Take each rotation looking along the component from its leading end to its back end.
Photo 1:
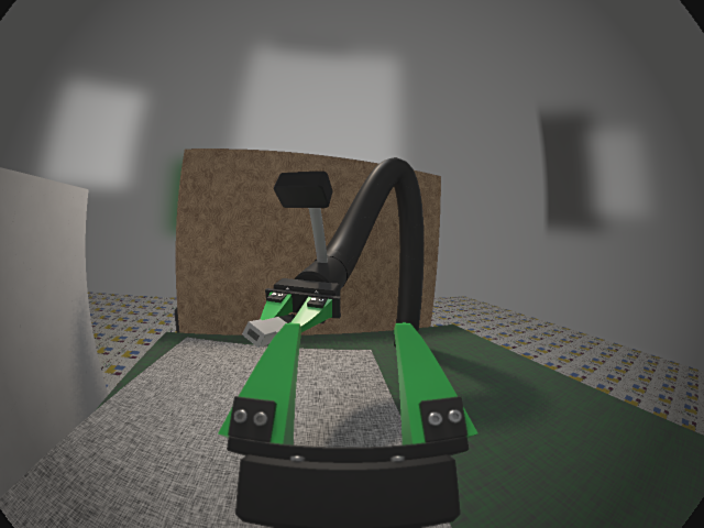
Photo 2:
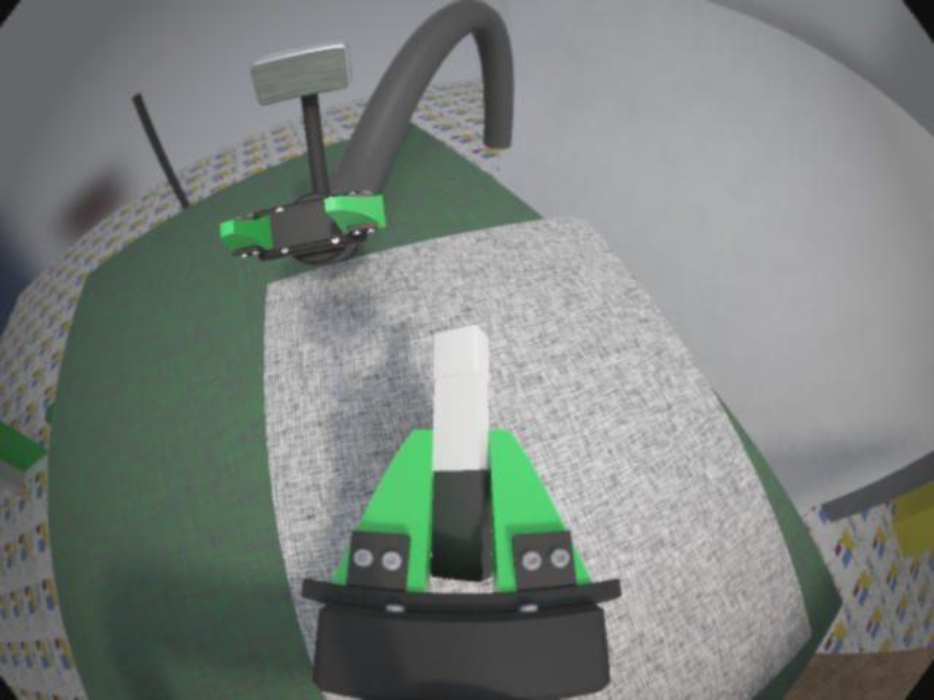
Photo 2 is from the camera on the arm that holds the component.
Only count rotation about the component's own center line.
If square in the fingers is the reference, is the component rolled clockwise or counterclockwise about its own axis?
clockwise
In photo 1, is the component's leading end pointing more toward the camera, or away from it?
toward
